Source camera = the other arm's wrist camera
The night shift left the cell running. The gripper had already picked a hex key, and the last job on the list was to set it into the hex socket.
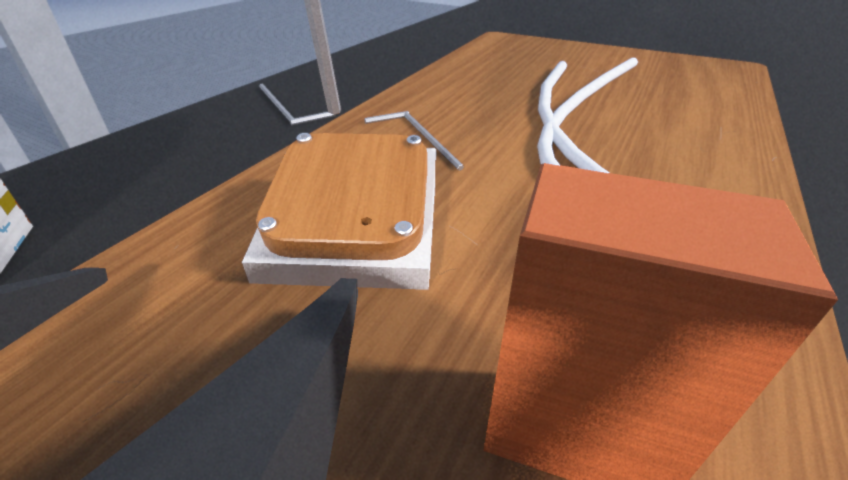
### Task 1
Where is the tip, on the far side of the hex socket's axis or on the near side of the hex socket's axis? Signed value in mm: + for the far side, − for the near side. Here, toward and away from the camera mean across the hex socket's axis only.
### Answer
-0.6
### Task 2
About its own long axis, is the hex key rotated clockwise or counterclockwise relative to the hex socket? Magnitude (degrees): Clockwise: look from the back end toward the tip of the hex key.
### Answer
Unclear from this view: probably between 20° clockwise and 13° counterclockwise. I'd look again from closer, or from another side.
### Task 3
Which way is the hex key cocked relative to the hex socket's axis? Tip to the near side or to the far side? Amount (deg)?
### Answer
far side, 2°
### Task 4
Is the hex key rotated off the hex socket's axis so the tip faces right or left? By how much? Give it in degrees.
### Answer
right, 1°
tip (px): (334, 111)
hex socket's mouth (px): (366, 221)
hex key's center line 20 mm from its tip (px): (317, 27)
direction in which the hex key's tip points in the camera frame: [0.03, 0.66, 0.75]
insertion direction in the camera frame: [0.01, 0.69, 0.72]
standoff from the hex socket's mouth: 38.6 mm
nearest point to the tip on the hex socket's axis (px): (349, 108)
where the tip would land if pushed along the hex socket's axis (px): (354, 224)
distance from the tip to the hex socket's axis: 3.8 mm
